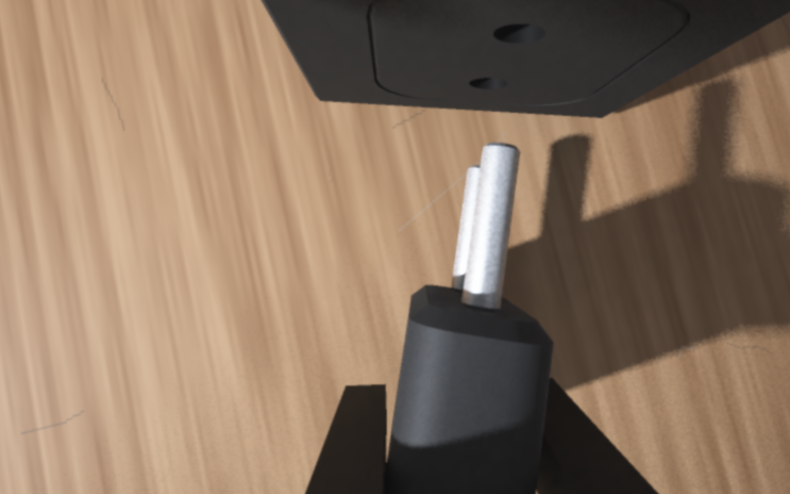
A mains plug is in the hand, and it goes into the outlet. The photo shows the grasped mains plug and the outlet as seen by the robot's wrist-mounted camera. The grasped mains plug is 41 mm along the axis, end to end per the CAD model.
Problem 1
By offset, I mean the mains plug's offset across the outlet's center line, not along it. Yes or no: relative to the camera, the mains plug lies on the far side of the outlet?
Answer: Yes

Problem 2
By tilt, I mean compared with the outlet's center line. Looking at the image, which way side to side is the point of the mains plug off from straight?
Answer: Right

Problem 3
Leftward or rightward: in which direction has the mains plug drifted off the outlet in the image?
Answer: Leftward

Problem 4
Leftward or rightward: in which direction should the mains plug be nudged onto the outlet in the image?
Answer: Rightward
